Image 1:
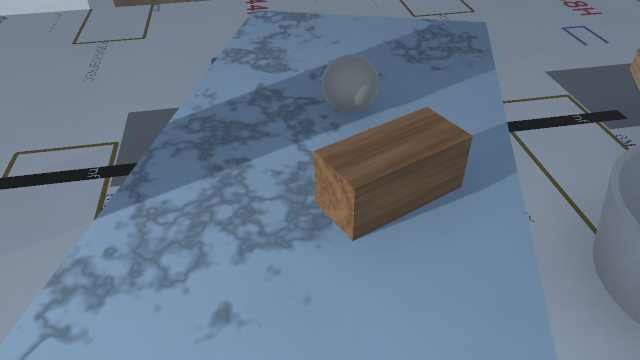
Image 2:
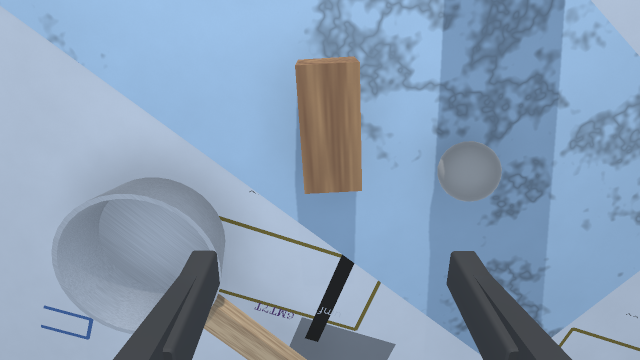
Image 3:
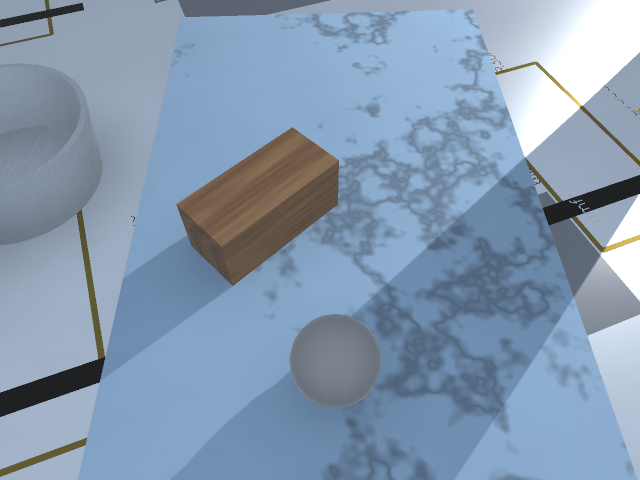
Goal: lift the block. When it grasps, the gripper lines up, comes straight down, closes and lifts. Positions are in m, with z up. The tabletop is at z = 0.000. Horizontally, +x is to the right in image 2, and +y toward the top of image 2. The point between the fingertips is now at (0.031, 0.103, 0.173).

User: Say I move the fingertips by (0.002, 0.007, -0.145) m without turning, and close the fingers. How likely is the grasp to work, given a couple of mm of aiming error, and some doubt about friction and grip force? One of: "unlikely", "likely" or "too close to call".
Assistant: likely

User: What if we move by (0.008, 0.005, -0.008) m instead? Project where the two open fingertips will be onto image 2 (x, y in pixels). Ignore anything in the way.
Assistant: (245, 242) and (465, 242)

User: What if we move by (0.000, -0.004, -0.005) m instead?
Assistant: (223, 271) and (442, 271)
